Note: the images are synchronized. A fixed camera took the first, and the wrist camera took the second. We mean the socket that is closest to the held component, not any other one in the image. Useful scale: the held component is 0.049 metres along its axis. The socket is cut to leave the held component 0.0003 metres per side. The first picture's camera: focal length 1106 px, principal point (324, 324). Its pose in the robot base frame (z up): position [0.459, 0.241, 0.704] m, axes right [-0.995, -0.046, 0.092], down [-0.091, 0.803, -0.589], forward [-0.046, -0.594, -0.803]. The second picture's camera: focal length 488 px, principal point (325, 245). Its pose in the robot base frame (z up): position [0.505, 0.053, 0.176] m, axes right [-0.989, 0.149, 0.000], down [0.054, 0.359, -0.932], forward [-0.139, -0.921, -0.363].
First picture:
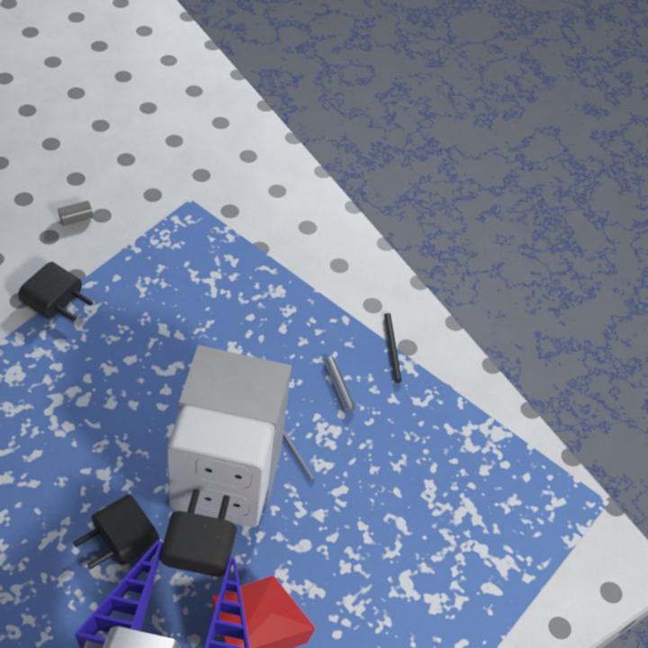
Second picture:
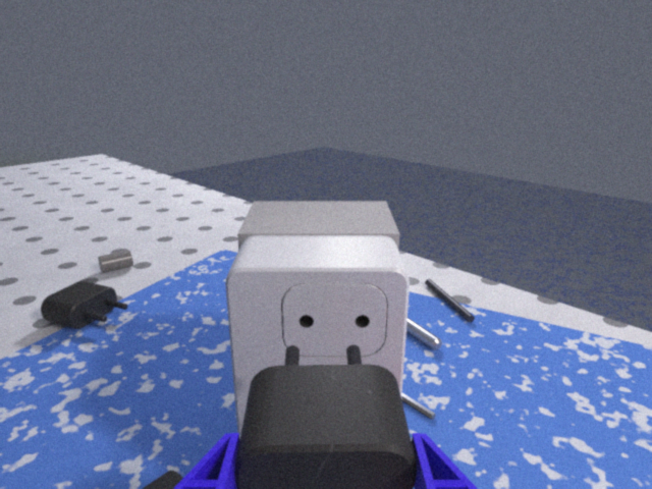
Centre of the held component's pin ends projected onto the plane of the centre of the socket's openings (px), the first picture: (217, 474)
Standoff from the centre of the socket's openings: 13.7 mm
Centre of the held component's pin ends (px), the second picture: (322, 349)
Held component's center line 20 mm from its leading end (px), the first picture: (204, 522)
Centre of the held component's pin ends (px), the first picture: (211, 493)
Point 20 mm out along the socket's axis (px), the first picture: (215, 501)
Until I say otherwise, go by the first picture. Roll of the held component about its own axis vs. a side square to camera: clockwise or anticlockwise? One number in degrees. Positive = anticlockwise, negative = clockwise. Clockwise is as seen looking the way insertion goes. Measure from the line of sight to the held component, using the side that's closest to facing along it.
6
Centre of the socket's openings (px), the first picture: (223, 473)
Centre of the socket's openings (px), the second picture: (334, 321)
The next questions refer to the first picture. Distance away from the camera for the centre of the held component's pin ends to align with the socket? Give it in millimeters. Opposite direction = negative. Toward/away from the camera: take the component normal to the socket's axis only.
-2.7
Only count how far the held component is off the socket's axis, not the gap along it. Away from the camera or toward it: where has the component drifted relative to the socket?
Away from it
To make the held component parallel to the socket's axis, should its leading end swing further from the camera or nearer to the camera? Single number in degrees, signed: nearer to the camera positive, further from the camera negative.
-3
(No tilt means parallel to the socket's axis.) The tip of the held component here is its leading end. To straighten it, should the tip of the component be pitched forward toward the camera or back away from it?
The tip should be pitched back away from the camera.
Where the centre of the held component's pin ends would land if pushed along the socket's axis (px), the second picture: (323, 327)
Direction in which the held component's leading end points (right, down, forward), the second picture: [-0.02, -0.41, 0.91]
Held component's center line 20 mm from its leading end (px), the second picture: (324, 393)
